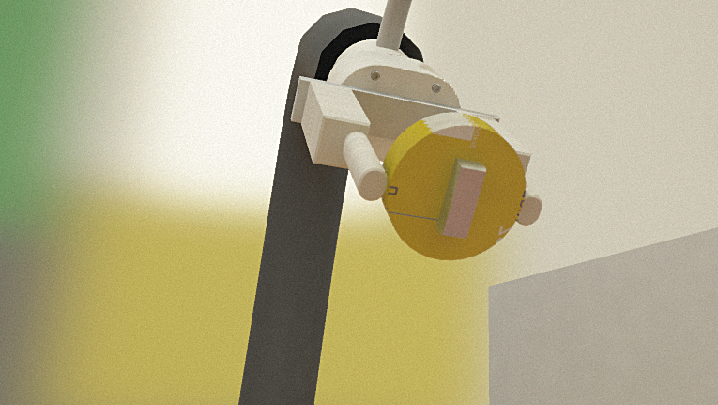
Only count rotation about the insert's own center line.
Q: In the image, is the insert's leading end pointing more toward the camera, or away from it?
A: toward
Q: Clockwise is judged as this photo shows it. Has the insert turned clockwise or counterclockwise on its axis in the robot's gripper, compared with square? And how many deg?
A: 0°
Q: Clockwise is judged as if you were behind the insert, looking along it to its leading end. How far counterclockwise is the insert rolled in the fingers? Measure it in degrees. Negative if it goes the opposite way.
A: 0
